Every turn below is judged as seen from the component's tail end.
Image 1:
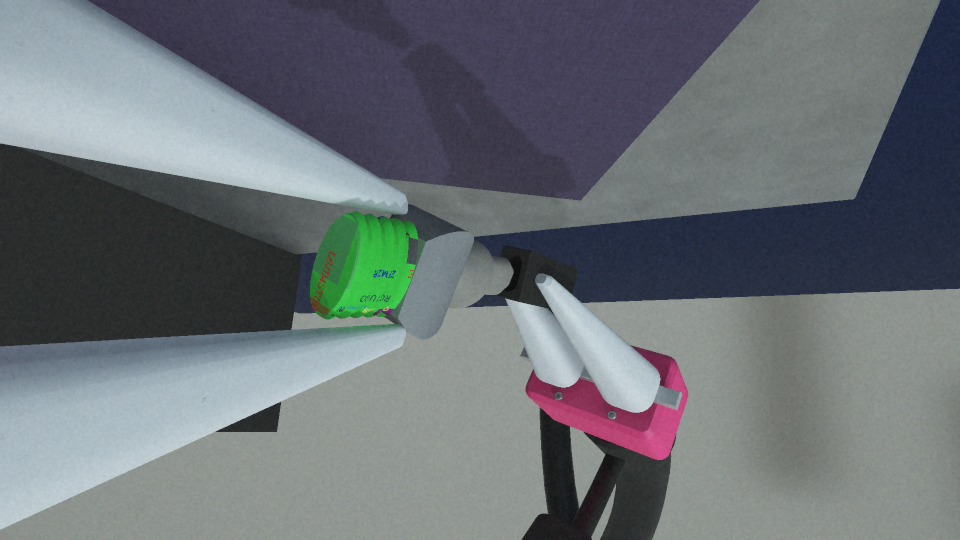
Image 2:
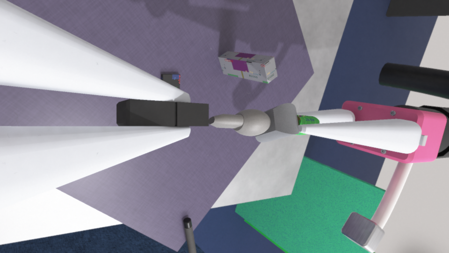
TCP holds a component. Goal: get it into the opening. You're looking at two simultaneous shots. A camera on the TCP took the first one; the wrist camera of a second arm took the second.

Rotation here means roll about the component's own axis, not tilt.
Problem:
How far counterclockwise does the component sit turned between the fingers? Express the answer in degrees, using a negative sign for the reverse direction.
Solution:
-24.5
